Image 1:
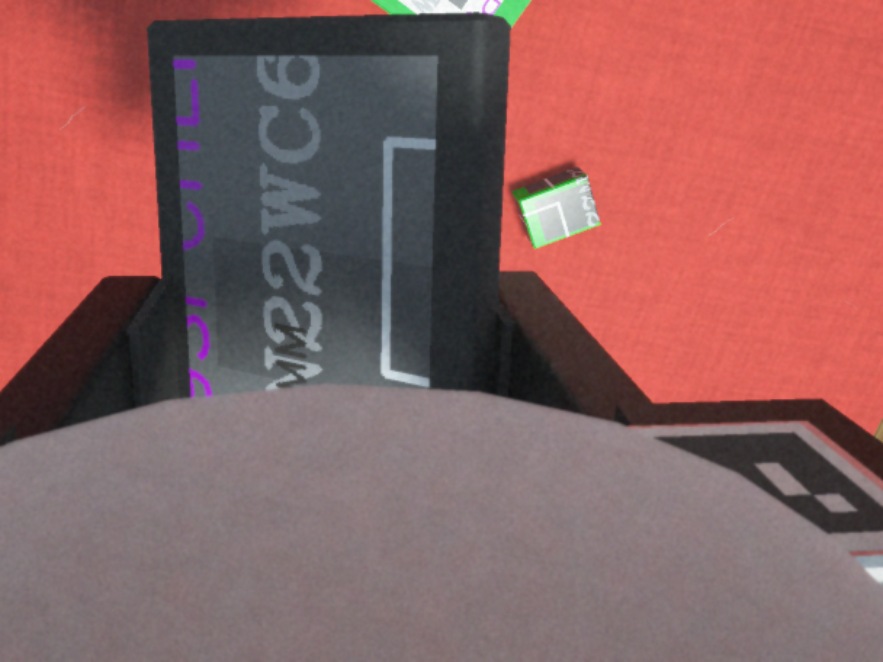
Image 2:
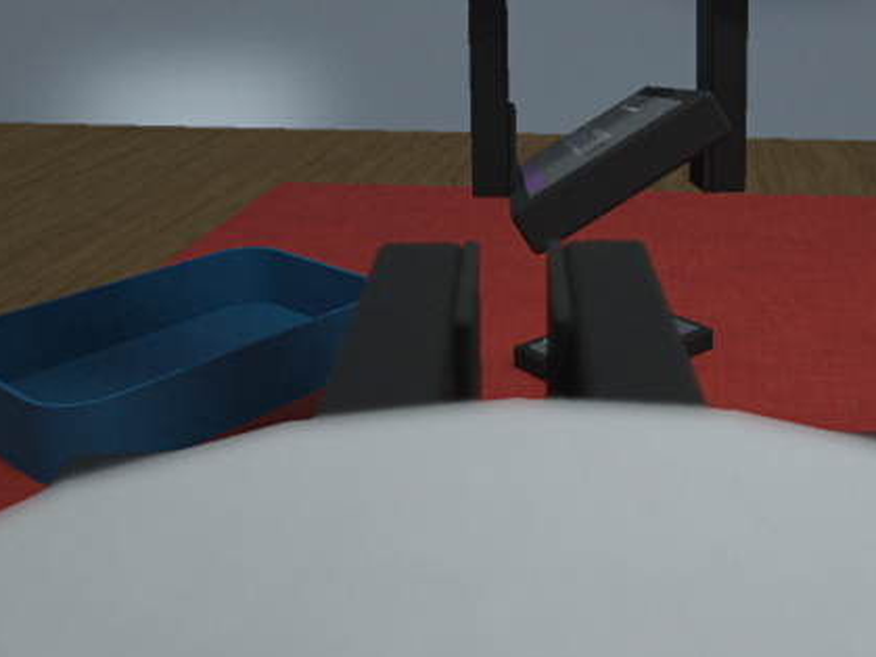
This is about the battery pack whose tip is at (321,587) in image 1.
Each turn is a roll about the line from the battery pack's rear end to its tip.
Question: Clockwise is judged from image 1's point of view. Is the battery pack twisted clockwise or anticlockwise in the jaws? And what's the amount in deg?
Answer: 31° clockwise
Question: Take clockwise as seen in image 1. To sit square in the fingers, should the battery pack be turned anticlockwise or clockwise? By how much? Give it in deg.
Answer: 31° anticlockwise
